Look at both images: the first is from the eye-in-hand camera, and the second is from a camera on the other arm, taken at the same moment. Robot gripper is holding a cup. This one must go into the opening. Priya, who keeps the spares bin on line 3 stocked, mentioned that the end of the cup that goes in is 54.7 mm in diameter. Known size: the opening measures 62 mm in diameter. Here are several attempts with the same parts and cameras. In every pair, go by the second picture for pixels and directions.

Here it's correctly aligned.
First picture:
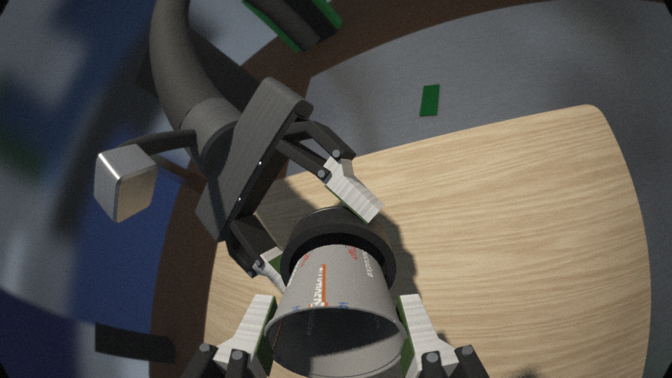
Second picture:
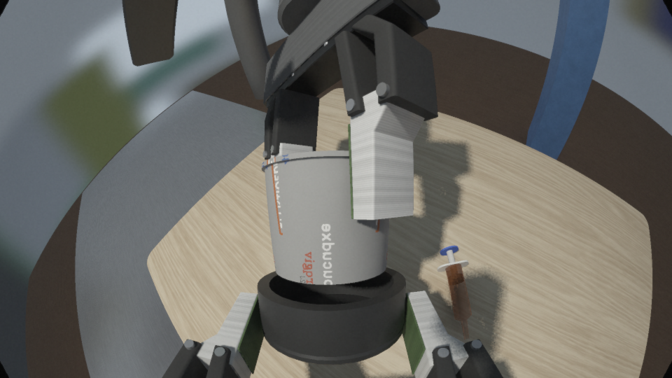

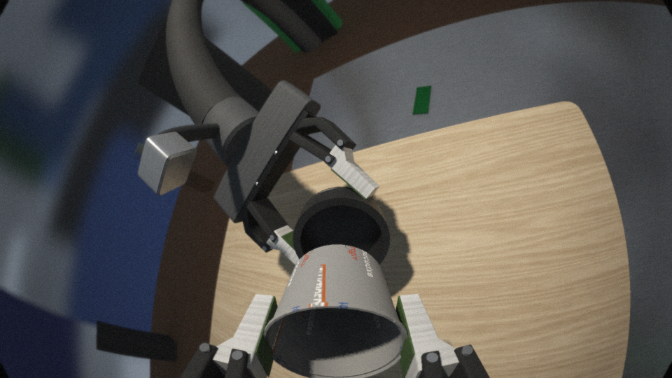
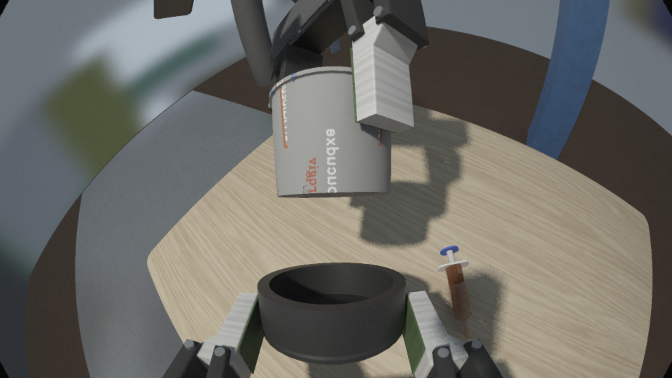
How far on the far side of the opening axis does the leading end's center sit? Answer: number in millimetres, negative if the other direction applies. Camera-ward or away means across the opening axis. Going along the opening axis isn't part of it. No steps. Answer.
-1

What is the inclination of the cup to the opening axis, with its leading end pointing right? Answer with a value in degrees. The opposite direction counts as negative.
0

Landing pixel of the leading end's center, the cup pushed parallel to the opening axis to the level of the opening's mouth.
[336, 280]
